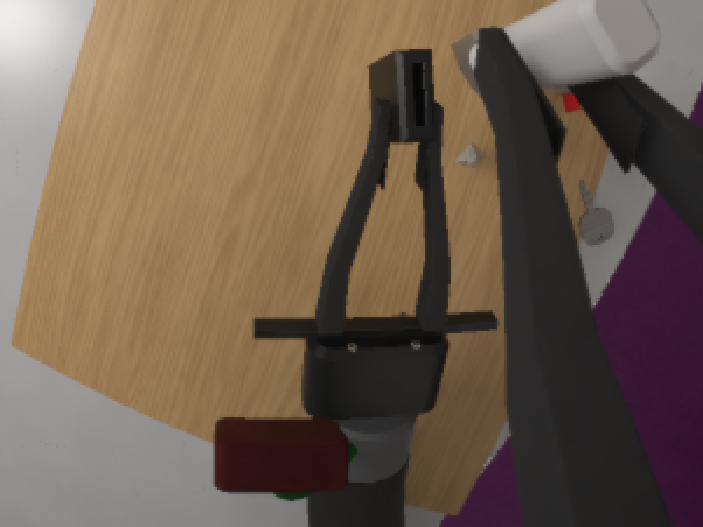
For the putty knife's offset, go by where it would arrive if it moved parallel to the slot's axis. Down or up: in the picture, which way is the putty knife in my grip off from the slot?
up

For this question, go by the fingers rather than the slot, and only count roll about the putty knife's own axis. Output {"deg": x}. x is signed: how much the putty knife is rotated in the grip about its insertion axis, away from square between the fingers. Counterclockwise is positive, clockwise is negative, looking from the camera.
{"deg": 29}

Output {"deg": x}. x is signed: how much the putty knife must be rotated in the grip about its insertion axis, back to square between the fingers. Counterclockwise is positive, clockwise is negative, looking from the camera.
{"deg": -29}

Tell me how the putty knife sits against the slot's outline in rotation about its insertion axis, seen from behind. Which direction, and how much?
Counterclockwise, 29 degrees

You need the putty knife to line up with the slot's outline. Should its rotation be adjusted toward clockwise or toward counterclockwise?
It should be adjusted toward clockwise.

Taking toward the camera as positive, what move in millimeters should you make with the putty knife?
2.9 mm

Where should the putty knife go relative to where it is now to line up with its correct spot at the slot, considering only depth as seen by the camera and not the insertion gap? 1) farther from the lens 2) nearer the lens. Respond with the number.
2

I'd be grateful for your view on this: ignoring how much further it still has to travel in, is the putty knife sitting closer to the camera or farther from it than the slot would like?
farther

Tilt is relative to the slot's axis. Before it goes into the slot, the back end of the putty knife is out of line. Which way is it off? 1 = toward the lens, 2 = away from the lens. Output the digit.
1

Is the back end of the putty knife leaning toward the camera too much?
Yes

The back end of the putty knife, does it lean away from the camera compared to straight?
No
